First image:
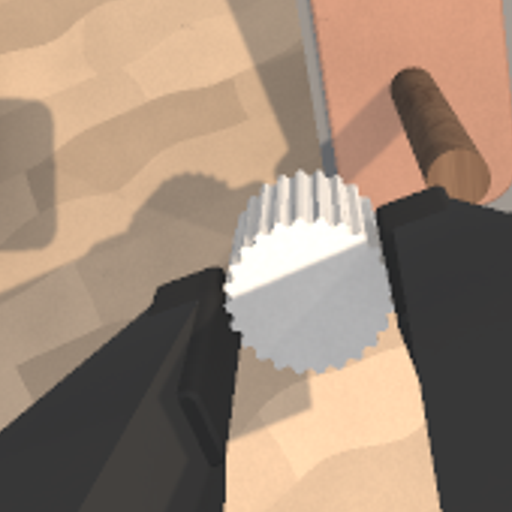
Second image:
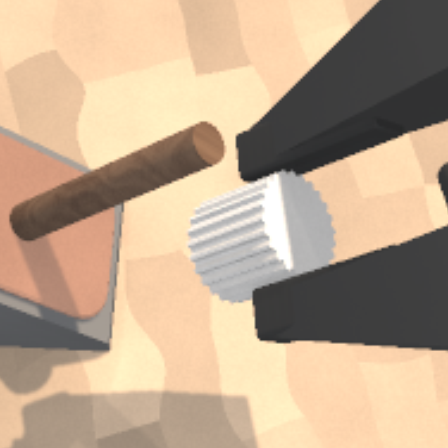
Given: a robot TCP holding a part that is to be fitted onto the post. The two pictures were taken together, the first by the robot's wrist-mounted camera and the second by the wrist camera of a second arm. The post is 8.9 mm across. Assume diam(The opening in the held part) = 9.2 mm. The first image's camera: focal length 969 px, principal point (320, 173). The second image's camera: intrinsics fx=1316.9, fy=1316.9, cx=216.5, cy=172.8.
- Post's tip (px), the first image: (458, 180)
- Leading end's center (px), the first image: (309, 241)
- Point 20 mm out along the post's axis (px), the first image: (484, 231)
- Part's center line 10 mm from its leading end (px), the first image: (309, 269)
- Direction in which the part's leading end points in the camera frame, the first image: [-0.02, -0.30, 0.95]
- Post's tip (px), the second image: (209, 142)
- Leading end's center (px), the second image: (225, 250)
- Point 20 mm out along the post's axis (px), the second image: (284, 110)
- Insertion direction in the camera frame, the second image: [-0.71, 0.29, 0.64]
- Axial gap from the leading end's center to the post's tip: 0.9 mm
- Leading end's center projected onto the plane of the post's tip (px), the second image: (222, 252)
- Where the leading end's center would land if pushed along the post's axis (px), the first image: (309, 238)
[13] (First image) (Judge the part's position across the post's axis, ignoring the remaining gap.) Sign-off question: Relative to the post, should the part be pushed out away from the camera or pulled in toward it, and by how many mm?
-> In toward the camera, 3.4 mm
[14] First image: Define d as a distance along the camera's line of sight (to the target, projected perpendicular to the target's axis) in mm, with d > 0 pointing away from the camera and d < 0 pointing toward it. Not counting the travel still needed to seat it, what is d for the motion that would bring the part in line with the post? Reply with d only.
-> -3.4
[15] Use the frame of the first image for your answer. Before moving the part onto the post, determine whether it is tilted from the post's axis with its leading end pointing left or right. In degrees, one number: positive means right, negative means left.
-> 0
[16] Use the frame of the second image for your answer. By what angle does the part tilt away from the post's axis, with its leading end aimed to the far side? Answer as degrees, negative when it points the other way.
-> 0
